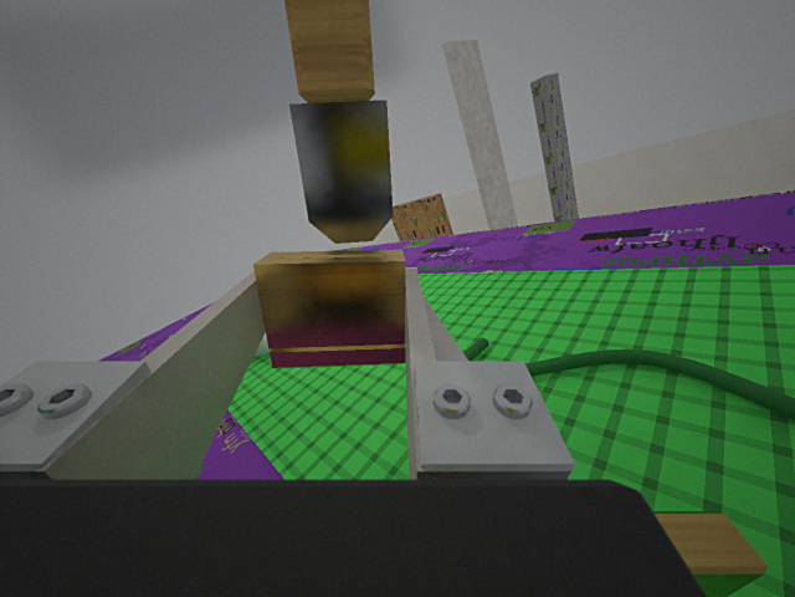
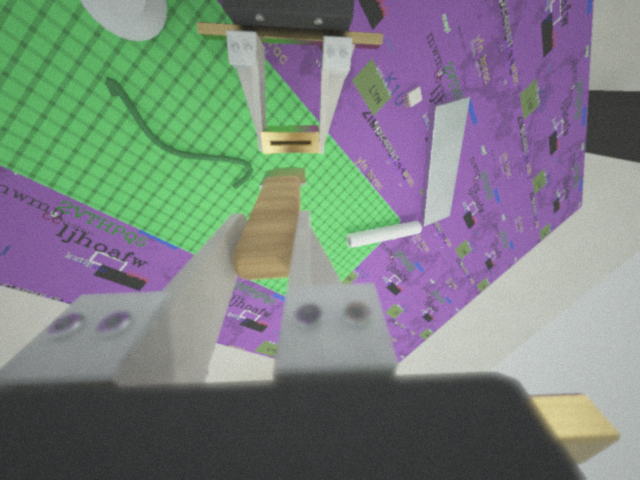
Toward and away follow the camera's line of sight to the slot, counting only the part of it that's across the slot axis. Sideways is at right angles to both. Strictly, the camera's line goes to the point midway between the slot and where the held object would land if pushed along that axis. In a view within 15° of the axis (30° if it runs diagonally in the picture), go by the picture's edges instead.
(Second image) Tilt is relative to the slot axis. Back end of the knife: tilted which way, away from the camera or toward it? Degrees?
Toward the camera, 3°
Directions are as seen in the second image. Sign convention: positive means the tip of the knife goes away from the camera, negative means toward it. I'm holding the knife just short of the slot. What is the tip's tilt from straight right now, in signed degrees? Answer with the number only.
3
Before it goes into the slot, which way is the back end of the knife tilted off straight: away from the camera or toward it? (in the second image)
The back end is tilted 3° toward the camera.
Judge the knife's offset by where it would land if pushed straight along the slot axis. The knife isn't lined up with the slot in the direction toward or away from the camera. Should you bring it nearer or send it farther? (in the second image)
Nearer
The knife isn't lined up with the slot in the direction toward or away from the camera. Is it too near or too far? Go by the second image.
Too far
